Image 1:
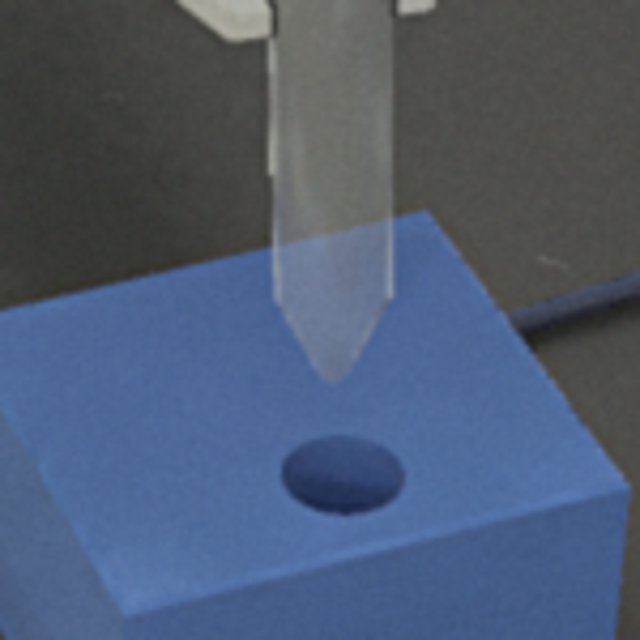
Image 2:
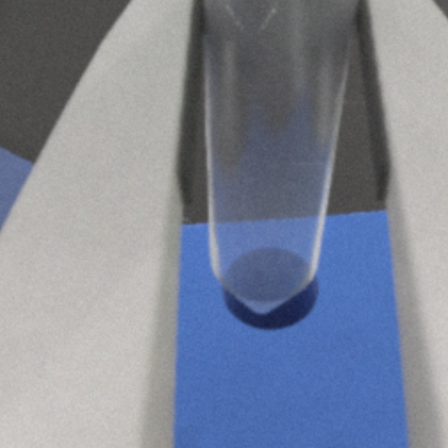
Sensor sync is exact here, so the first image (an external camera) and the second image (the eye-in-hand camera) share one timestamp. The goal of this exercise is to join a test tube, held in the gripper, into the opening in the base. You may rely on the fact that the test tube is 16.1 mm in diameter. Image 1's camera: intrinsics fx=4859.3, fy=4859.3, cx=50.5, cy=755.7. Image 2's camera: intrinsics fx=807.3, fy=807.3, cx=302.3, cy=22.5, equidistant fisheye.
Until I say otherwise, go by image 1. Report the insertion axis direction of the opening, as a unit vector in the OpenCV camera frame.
[0.00, 0.73, 0.68]
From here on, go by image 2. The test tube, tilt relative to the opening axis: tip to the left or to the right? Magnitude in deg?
Left, 3 degrees
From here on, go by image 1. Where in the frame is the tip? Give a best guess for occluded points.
(333, 372)
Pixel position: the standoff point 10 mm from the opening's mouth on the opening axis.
(345, 419)
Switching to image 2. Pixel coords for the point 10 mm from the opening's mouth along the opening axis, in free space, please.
(269, 258)
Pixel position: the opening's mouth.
(270, 287)
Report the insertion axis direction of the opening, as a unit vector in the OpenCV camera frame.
[-0.02, 0.75, 0.66]
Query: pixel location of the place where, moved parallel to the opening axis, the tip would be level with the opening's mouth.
(262, 332)
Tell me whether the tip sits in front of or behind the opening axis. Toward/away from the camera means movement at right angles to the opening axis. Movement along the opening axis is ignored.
In front
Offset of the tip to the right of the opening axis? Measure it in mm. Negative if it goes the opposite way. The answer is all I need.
-1.6
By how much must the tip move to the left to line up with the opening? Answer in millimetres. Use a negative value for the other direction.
-1.6
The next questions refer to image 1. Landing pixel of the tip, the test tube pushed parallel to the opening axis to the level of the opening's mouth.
(330, 433)
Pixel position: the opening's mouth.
(342, 475)
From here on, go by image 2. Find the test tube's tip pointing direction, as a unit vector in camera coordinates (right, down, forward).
[-0.07, 0.76, 0.65]
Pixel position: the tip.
(261, 302)
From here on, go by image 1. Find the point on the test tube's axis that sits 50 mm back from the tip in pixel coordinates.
(330, 82)
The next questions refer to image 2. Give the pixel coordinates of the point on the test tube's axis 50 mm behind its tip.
(274, 90)
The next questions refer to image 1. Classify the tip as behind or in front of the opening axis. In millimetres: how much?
Behind, 9.2 mm
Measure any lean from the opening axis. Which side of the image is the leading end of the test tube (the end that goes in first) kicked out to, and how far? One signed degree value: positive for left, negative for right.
-3°
